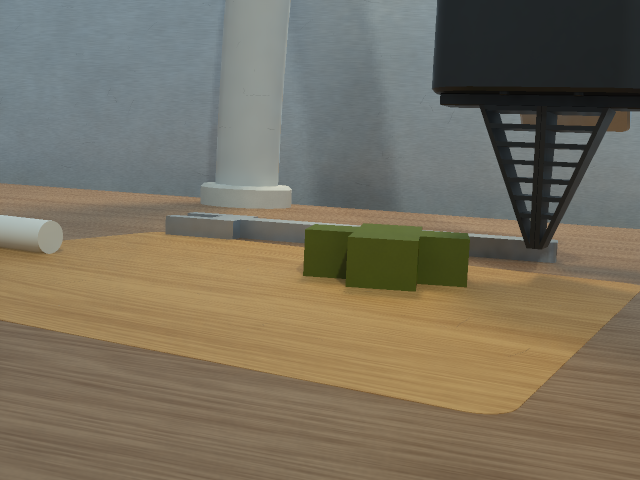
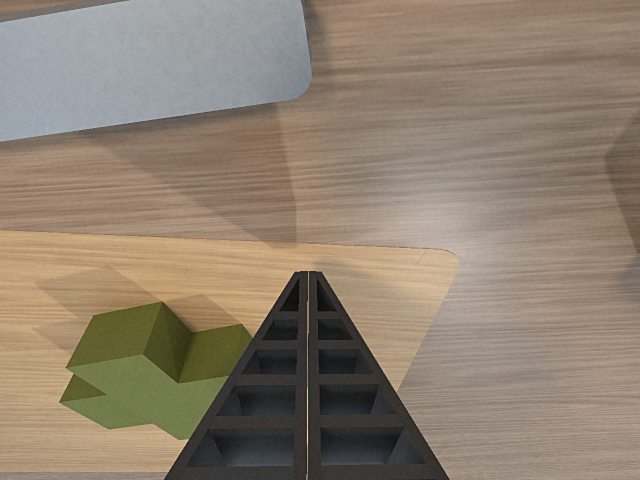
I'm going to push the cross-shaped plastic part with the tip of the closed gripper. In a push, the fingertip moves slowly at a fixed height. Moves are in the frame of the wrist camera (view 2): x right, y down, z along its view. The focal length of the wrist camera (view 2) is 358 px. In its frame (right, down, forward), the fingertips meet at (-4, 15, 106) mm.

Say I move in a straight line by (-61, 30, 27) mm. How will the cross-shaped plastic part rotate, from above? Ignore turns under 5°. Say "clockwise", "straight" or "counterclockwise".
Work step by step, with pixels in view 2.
The push goes from (308, 290) to (144, 362).
In view 2, it goes mostly left.
The center of mass is at (171, 379). Projected to the push's height, it's at (169, 386).
The push's line passes above the center of mass.
Pushing left, above the center of mass, turns it counterclockwise.
Answer: counterclockwise
